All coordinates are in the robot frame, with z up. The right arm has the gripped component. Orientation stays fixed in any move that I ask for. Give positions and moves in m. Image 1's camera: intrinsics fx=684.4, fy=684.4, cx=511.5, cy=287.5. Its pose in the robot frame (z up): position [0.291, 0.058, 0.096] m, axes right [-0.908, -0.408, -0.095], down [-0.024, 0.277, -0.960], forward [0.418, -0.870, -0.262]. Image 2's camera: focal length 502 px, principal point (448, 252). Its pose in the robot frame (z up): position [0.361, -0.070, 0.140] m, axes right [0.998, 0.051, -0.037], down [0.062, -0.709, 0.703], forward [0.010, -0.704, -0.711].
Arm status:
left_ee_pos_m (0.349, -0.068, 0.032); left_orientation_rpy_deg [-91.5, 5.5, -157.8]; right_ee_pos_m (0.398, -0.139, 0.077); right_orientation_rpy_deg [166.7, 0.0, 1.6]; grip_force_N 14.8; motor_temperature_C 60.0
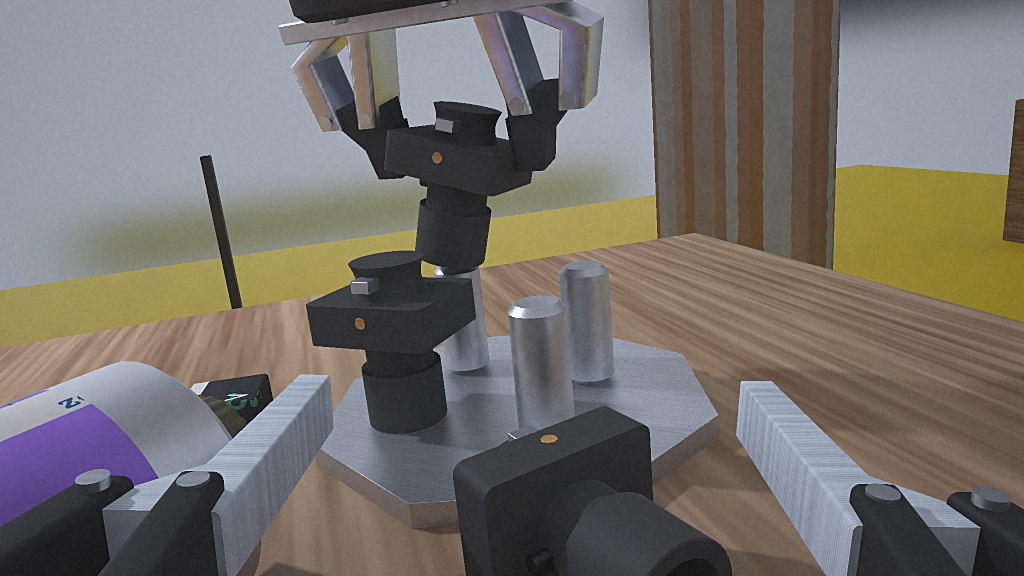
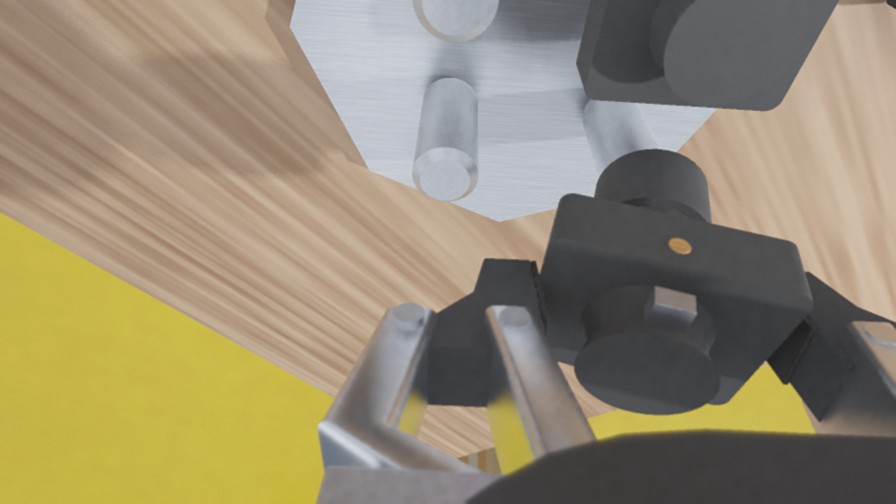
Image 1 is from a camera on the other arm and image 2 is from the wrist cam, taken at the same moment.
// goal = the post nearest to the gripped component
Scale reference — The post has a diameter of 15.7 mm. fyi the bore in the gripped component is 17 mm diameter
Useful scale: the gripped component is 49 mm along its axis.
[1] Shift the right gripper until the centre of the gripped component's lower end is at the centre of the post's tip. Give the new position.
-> (0.397, -0.141, 0.074)
